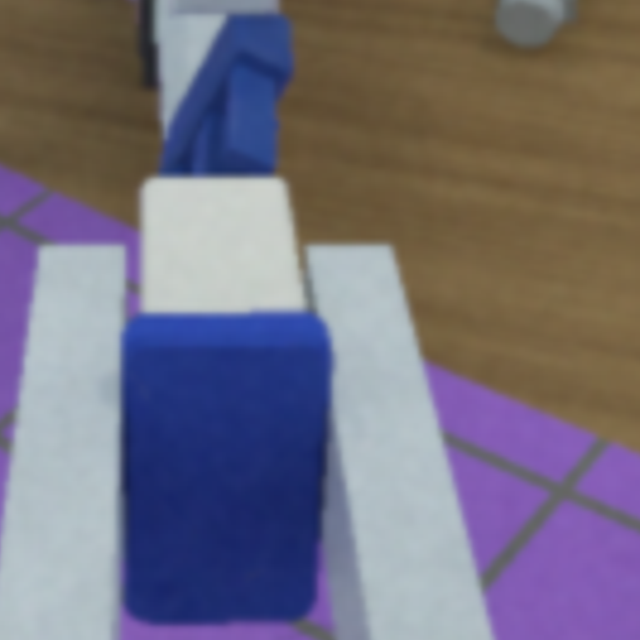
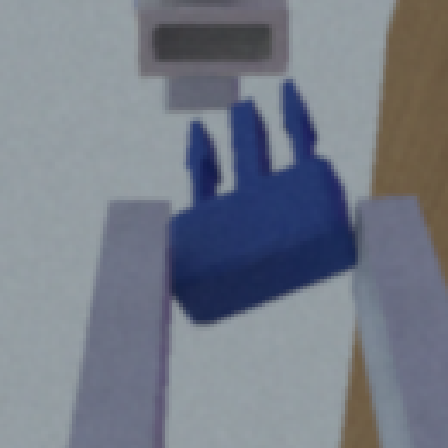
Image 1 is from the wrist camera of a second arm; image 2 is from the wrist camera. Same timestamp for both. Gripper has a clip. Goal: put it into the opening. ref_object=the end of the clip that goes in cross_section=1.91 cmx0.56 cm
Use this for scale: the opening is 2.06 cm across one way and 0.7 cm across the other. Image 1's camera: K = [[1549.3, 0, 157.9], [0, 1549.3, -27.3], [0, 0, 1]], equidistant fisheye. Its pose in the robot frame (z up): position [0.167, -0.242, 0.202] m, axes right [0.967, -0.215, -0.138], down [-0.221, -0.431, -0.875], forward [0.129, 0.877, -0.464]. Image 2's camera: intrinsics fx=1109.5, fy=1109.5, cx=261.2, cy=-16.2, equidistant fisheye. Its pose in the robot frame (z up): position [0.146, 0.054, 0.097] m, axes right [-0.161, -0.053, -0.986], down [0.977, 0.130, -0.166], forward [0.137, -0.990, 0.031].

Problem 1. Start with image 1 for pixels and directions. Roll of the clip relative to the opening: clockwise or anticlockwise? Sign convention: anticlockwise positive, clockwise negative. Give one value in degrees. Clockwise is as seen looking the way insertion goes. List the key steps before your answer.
Across its tip, its midline runs from [194, 210] to [240, 231]
Matched to the opening, that would run from [191, 220] to [243, 221]
So it's rolled about 26° anticlockwise
Final answer: 26

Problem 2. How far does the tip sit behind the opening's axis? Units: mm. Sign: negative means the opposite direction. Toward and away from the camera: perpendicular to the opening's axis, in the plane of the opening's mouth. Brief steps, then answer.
Image 1: tip at [217, 221], opening at [212, 301]
Image 2: tip at [247, 114], opening at [212, 43]
Let g be the gap along the axis, d the offset away from image 1's camera, and s the offset to the right in image 1
s ≈ 1.0 mm
In image 1 it looks 8.8 mm out along the axis: 0.53 g - 0.85 d + 0.01 s = 8.8
In image 2 it looks 4.8 mm across the axis (right is positive): 0.99 d - 0.11 s = 4.8
Solving: g = 24.5 mm, d = 5.0 mm
Final answer: 5.0

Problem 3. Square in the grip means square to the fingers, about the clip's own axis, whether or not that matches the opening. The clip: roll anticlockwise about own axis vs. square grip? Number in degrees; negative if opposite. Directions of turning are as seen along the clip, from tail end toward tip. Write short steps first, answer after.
Across its tip, its midline runs from [194, 210] to [240, 231]
Square in the fingers, that would run from [191, 220] to [243, 221]
So it's rolled about 25° anticlockwise
Final answer: 25

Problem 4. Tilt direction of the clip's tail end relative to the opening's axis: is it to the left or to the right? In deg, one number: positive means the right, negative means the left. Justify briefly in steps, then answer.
Tip at [217, 221]
30 mm back along its center line: [226, 108]
If it were straight, that would be at [209, 106]
The difference has a component of 16.8 px to the right
At about 7.92 px/mm, that's 16.8 / 7.92 = 2.1 mm
Its tail end leans asin(2.1 / 30) = 4° that way, so its tip points to the left
Final answer: 4

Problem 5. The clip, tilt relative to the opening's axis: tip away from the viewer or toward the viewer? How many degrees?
1 degree toward
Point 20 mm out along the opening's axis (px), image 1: [206, 201]
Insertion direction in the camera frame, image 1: [0.00, 0.34, -0.94]
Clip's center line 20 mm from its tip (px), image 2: [255, 189]
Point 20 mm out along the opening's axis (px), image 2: [214, 93]
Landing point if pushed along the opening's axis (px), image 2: [240, 49]
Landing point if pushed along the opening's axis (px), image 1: [226, 345]

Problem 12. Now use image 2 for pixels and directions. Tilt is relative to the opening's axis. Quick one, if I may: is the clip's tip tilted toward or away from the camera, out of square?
Toward

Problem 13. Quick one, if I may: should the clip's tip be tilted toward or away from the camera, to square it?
Away
